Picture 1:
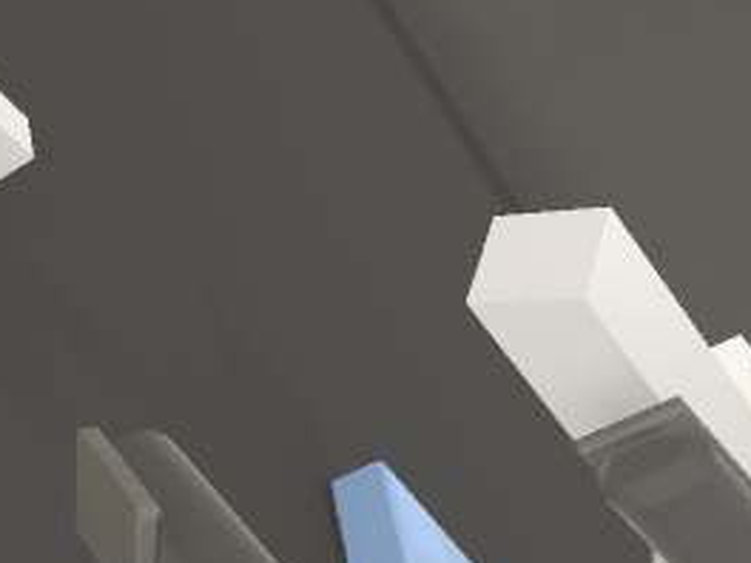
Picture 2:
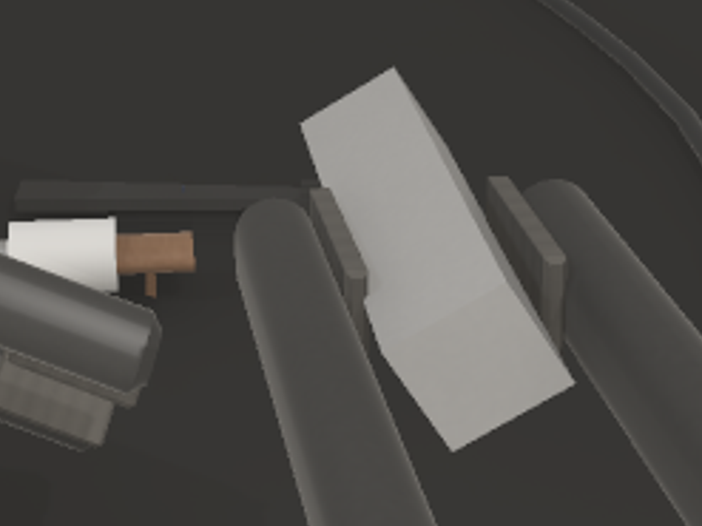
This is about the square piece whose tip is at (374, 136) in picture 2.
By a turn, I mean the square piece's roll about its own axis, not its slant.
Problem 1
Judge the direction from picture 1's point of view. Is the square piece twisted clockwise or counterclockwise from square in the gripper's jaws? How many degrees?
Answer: clockwise, 31°

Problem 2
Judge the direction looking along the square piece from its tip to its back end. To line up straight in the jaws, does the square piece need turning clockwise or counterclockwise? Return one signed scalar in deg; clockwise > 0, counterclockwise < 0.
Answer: -31

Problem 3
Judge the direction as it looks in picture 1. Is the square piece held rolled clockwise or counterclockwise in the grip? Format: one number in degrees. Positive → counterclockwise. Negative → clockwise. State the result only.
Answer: -31

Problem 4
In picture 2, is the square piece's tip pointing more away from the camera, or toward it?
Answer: away
